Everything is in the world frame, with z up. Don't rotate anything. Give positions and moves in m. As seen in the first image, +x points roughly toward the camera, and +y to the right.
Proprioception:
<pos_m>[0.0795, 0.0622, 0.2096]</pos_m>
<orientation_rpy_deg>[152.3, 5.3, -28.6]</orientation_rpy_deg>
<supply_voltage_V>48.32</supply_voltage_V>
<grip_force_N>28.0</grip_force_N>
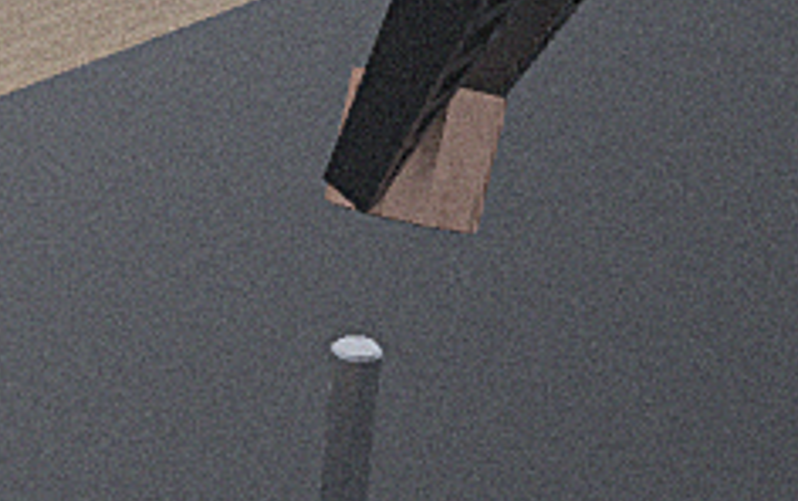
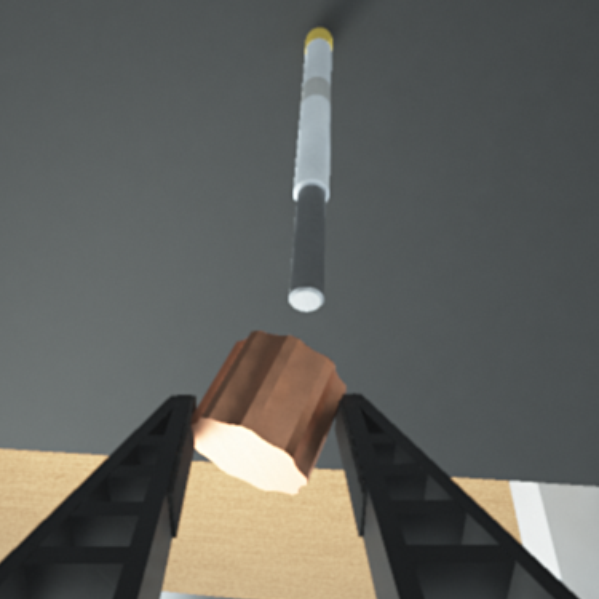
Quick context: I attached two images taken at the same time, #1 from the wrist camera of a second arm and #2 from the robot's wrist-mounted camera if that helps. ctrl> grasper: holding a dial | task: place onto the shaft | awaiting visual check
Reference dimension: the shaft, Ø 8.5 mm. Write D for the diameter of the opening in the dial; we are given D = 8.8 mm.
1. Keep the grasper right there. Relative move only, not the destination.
[0.0000, 0.0000, 0.0000]

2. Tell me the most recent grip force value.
28.0 N
